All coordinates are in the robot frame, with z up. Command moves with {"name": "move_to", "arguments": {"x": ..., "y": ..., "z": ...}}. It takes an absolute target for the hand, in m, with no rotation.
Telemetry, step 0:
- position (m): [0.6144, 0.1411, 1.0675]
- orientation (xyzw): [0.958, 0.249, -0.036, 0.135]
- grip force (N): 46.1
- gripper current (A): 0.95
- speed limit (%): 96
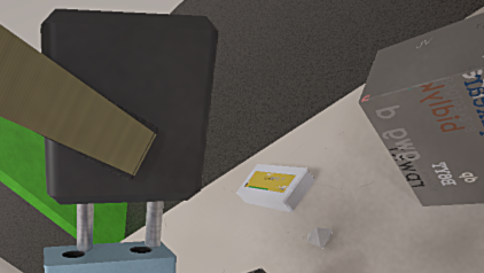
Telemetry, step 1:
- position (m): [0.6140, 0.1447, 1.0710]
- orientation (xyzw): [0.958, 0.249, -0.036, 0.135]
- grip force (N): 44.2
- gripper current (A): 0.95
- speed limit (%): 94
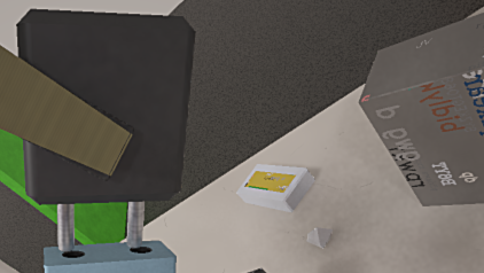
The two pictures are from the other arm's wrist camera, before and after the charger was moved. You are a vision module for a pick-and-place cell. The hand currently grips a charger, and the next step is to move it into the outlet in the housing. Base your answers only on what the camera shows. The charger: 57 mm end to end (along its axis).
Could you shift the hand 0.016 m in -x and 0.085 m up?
{"name": "move_to", "arguments": {"x": 0.5980, "y": 0.1447, "z": 1.1560}}
